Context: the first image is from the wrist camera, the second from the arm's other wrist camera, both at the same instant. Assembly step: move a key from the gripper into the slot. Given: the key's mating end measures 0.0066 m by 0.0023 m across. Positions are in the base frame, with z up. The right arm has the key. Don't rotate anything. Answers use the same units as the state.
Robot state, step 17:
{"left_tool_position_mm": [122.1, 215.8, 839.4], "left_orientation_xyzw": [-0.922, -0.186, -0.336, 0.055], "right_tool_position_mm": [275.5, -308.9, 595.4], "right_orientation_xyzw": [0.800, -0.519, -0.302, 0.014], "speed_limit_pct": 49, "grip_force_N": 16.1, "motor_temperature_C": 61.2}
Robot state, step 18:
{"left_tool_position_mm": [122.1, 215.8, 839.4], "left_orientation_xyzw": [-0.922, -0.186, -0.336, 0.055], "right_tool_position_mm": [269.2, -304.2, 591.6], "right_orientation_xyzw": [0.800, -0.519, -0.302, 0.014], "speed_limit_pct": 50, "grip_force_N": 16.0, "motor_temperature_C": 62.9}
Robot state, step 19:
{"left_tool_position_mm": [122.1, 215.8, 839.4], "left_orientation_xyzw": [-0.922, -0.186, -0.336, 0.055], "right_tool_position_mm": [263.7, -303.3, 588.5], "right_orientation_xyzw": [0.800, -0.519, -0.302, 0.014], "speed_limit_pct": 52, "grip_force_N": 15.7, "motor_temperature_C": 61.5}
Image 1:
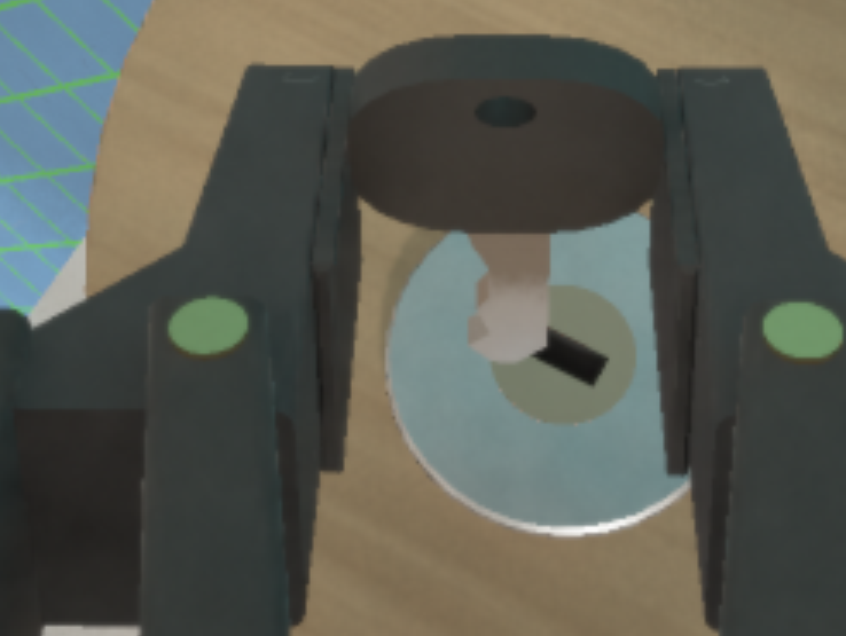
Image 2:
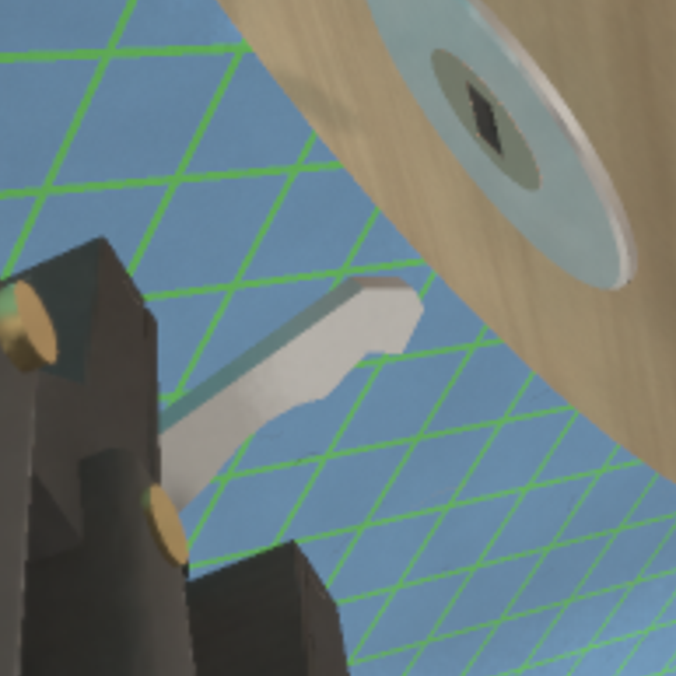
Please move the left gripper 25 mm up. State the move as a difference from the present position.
[0.0, 0.0, 25.0]

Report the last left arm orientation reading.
[-0.922, -0.186, -0.336, 0.055]
